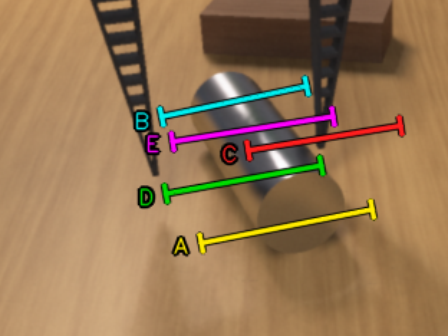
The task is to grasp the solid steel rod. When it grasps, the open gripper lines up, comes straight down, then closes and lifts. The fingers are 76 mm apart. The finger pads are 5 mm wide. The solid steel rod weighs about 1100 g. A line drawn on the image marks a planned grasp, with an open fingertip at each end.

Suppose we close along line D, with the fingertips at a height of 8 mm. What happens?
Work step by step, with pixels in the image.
Open fingertips: (165, 193) and (321, 165)
Way in: clear.
The fingers overlap it by 32 mm from their tips.
Width at the pads: 39 mm
Once gripped, the pads press on it head-on.
Weight: about 1100 g
Center of mass: (260, 155), 1 mm horizontally from the middle of where it's gripped
The pads can hold that.
Answer: It's held firmly, and lifts cleanly.
